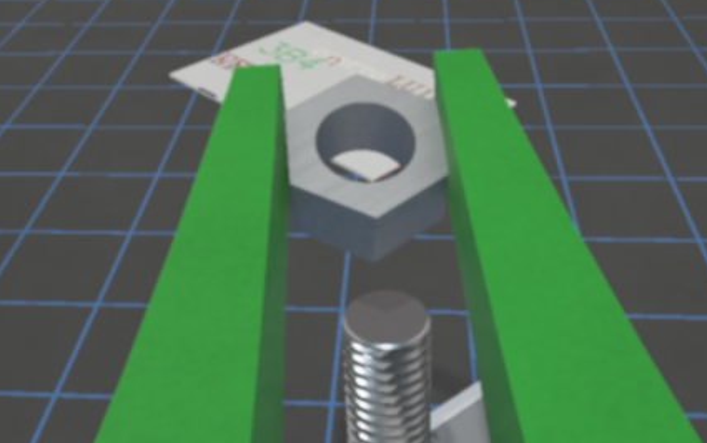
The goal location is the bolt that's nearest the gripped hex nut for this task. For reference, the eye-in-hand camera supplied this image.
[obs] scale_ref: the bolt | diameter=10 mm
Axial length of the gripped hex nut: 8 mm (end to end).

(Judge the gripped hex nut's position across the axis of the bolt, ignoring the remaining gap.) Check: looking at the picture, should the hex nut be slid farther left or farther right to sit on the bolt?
Farther right

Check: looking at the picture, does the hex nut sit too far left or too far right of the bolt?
Too far left

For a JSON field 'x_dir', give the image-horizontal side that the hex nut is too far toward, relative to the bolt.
left

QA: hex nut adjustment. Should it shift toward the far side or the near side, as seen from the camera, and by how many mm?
Near side, 3.9 mm

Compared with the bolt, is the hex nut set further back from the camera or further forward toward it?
Further back

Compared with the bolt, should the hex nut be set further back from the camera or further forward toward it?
Further forward

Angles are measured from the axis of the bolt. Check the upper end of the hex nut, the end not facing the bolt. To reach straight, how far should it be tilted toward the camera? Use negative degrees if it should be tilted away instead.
-23°

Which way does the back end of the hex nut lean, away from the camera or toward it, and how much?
Toward the camera, 23 degrees.

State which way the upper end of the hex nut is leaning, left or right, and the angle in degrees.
Right, 3 degrees
